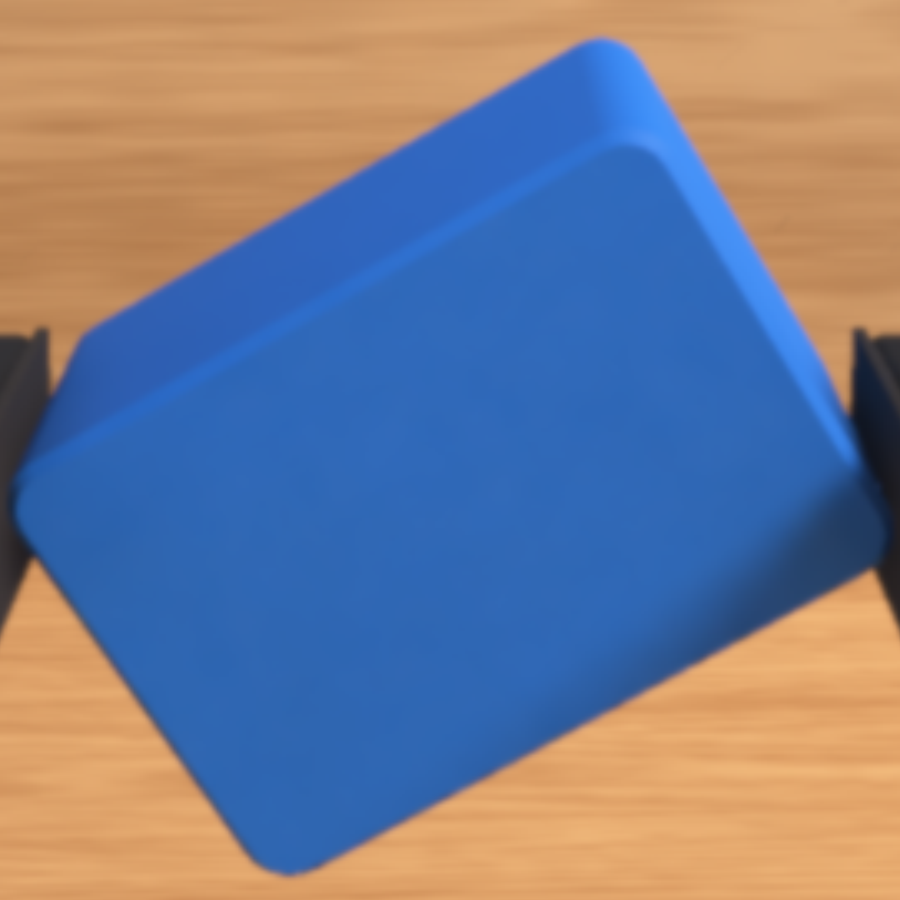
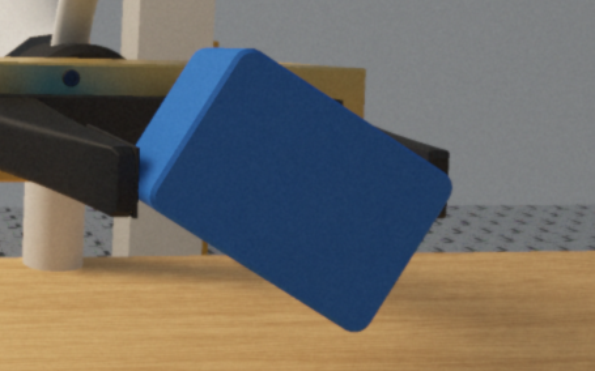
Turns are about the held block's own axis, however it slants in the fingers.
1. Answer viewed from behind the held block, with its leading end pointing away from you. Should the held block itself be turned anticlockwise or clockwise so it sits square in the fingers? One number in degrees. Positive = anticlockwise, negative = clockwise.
-31
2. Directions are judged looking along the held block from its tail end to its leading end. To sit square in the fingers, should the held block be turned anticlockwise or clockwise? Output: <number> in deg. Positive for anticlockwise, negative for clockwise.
-31
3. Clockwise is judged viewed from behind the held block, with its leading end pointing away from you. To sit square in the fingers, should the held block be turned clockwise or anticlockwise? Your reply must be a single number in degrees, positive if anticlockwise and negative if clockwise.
-31
